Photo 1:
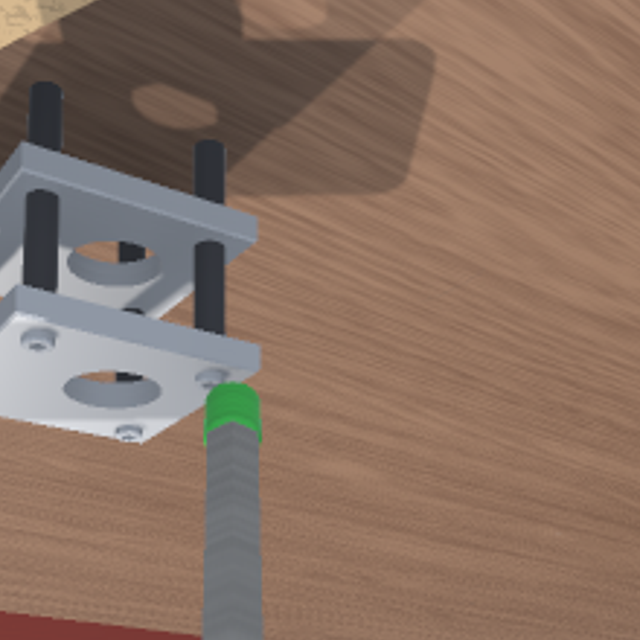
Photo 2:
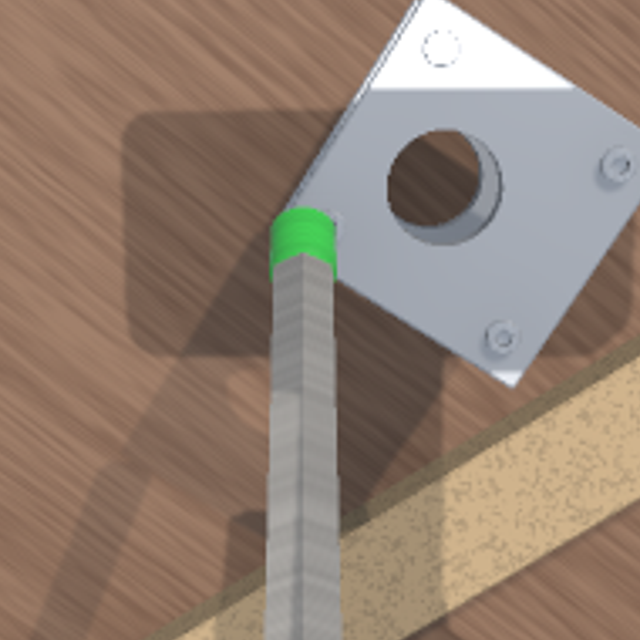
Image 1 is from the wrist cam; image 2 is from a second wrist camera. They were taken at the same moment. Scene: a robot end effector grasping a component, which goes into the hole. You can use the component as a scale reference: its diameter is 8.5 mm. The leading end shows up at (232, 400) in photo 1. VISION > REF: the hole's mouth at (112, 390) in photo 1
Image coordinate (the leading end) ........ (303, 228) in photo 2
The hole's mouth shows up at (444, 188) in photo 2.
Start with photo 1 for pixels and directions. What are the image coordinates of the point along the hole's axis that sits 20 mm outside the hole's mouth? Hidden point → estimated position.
(110, 513)
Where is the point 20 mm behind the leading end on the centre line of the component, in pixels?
(232, 488)
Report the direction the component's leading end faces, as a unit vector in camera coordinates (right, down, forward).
[0.00, -0.71, 0.71]
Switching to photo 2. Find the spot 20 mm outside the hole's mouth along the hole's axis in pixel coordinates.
(460, 201)
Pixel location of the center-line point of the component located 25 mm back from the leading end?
(303, 358)
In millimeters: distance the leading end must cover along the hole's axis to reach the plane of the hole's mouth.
4 mm
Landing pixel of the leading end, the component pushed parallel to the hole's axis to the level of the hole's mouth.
(303, 225)
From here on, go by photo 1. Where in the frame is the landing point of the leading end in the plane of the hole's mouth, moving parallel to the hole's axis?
(232, 377)
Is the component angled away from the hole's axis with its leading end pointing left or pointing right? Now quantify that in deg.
right, 2°
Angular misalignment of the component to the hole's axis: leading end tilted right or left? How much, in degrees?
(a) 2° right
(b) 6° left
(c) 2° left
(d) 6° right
a
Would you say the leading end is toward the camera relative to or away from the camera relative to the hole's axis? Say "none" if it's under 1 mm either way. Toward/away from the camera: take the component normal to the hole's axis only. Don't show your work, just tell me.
toward
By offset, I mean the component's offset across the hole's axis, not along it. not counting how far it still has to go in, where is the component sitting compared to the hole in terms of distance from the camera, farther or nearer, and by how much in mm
nearer, 6 mm
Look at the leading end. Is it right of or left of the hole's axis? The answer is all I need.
right
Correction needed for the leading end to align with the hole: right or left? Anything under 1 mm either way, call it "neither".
left
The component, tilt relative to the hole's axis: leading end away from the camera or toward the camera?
away
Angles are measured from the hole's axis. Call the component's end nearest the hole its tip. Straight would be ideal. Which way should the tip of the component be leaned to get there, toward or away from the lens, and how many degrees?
Toward the lens, 31°
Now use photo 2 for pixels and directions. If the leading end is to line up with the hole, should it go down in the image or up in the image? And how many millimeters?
up, 5 mm
